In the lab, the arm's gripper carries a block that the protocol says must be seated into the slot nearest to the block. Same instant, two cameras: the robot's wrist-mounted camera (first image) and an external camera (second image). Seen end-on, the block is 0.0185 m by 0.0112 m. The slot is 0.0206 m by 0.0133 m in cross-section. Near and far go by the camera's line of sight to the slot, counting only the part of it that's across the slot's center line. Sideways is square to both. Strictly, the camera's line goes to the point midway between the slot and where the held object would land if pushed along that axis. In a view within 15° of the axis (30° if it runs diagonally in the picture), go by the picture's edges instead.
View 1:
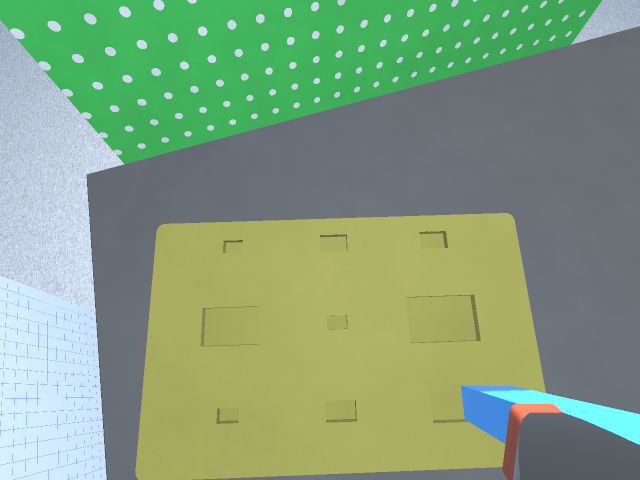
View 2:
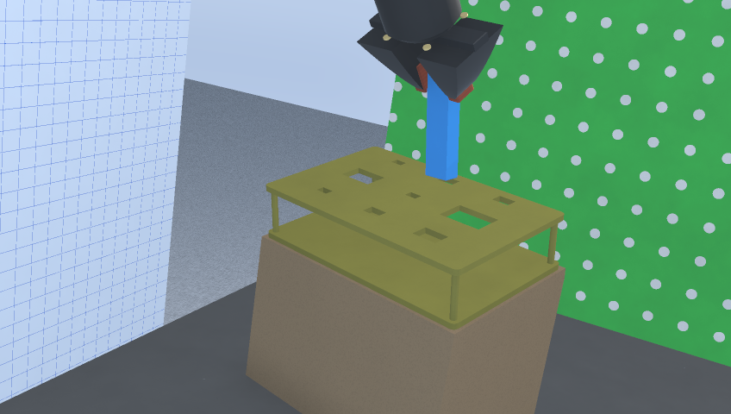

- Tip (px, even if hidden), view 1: [488, 402]
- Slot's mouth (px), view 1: [453, 406]
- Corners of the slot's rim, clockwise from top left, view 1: [430, 392], [472, 391], [477, 421], [433, 423]
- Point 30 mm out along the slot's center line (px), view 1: [484, 426]
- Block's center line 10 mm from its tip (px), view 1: [500, 406]
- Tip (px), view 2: [441, 176]
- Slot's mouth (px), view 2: [430, 235]
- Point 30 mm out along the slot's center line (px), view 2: [431, 194]
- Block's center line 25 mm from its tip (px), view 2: [442, 140]
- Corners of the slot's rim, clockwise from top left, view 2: [412, 233], [425, 227], [448, 236], [435, 243]
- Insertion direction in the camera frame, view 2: [0.00, 0.91, 0.42]
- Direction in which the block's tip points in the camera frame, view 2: [0.00, 0.95, 0.31]
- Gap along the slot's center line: 3.92 cm
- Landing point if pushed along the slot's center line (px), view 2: [439, 229]
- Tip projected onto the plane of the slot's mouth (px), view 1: [447, 382]
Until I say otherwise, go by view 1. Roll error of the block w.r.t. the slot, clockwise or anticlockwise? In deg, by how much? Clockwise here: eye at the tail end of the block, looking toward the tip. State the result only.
2° clockwise
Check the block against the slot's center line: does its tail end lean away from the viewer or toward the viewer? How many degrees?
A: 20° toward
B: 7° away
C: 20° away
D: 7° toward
D
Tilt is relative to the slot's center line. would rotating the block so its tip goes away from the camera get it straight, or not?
no
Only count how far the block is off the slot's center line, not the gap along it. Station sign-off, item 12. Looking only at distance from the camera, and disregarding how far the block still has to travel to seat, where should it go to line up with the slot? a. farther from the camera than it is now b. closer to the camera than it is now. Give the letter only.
a
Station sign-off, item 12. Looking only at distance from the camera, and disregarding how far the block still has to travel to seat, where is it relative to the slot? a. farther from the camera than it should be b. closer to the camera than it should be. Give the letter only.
b
